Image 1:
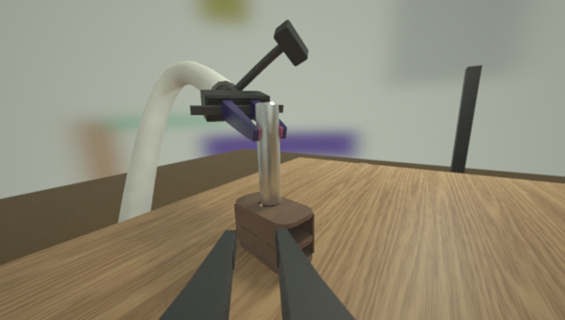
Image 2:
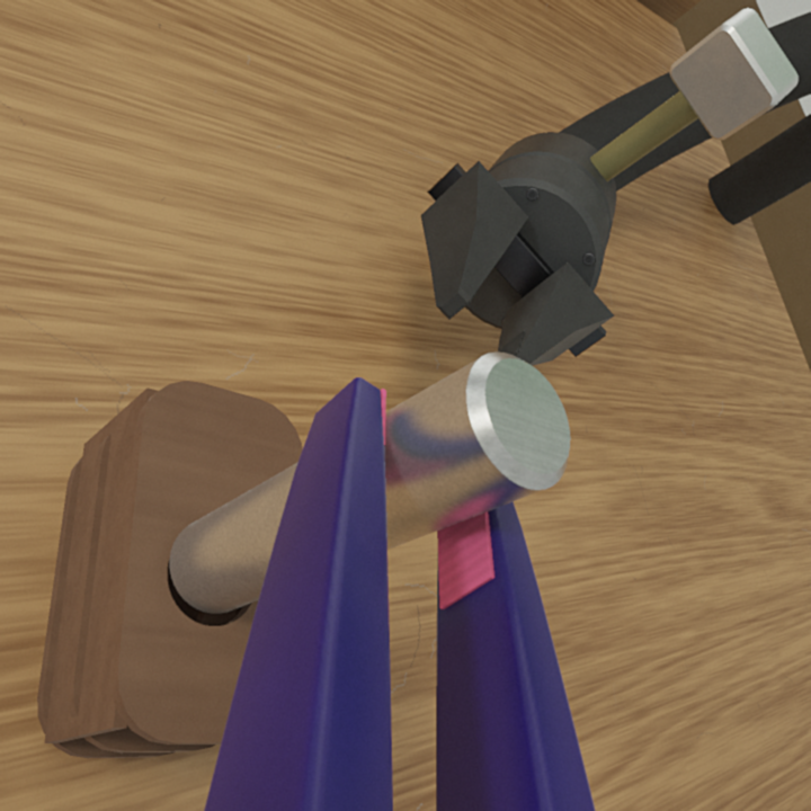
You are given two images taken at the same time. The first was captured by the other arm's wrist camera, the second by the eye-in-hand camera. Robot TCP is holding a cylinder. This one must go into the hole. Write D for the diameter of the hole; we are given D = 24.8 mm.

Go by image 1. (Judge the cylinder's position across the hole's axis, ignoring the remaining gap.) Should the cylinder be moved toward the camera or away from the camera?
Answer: away from the camera

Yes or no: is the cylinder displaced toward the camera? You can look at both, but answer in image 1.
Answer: Yes

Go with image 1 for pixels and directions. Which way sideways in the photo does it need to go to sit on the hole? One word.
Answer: left

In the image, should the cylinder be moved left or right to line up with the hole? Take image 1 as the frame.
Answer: Left
